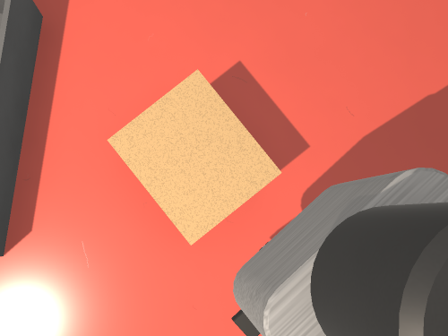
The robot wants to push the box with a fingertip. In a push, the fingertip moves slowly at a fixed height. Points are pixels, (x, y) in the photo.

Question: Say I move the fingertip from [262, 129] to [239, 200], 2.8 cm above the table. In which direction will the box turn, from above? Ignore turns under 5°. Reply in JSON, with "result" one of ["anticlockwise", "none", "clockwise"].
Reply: {"result": "clockwise"}
